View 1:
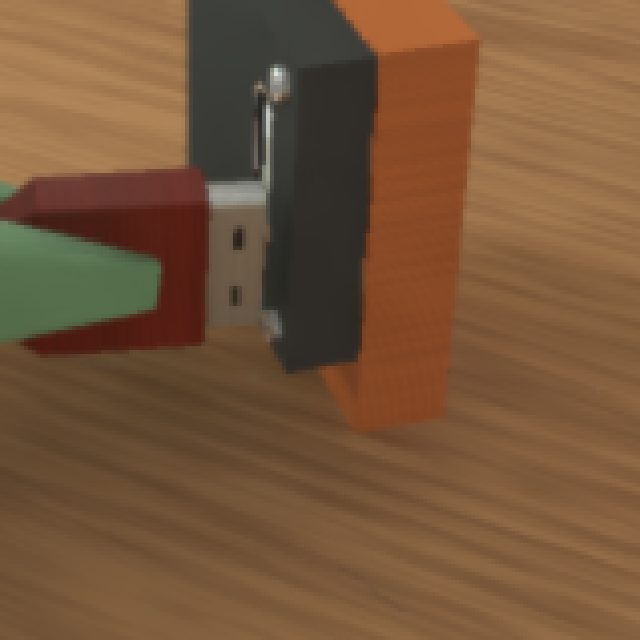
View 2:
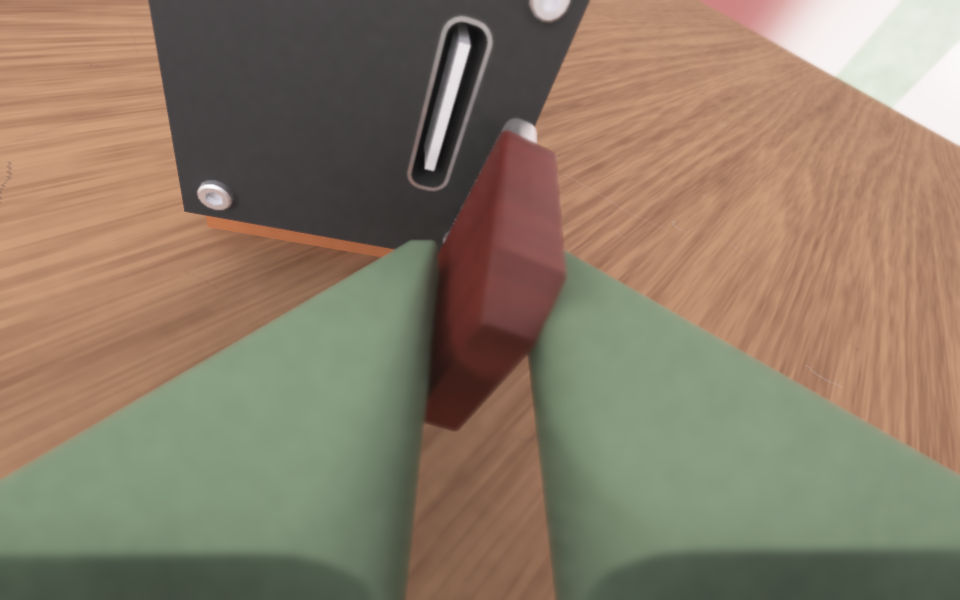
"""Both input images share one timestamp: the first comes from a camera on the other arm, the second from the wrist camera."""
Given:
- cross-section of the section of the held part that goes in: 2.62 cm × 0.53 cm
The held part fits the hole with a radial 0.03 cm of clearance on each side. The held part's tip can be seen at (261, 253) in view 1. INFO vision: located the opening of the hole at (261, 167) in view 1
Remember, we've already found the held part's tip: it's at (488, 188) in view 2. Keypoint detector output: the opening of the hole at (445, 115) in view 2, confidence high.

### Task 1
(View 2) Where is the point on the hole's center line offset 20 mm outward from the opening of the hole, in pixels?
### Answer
(450, 193)
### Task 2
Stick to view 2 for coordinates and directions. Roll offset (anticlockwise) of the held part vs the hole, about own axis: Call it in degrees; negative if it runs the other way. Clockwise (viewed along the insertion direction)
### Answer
-6.3
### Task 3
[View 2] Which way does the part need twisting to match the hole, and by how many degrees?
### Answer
Counterclockwise, 6.3°
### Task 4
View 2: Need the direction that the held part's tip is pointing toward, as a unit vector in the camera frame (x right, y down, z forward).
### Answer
[0.07, -0.72, 0.69]
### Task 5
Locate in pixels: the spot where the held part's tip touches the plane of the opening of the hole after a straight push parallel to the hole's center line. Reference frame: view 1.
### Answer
(281, 250)
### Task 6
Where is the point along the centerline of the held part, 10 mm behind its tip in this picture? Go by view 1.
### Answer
(195, 258)
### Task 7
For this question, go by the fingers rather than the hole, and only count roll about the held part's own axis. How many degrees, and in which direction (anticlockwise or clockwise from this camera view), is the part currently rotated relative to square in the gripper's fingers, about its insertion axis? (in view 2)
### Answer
24.7°, clockwise
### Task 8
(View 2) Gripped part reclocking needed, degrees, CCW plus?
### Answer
+24.7°
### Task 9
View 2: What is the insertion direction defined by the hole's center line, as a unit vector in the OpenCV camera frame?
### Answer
[-0.08, -0.75, 0.65]
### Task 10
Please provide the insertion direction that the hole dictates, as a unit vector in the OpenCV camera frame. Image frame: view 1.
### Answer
[0.96, -0.15, 0.22]
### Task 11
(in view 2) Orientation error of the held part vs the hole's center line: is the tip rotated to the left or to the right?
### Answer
right
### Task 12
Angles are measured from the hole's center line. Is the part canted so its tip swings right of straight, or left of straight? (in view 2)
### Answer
Right
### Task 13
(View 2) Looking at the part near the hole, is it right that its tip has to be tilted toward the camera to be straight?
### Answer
Yes
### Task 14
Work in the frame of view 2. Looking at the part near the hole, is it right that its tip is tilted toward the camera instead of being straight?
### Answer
No
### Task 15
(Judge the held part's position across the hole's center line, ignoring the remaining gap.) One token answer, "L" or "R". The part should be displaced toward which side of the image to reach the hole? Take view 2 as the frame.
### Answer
L
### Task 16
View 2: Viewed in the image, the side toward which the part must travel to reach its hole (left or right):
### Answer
Left
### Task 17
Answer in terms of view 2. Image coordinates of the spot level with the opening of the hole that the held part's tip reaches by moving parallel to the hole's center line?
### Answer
(487, 177)
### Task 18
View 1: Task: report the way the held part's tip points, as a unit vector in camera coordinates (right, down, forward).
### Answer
[0.99, -0.06, 0.09]
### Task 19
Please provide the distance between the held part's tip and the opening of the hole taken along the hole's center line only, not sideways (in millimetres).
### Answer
3.1
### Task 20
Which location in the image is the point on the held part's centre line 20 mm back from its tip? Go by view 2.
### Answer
(480, 266)
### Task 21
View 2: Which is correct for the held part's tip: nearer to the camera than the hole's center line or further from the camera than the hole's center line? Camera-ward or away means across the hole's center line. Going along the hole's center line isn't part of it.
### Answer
further
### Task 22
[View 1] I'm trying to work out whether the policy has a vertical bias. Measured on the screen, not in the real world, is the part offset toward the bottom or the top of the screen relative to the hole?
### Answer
Bottom
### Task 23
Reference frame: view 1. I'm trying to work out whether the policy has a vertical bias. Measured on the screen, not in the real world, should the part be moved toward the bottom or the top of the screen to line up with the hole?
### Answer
Top
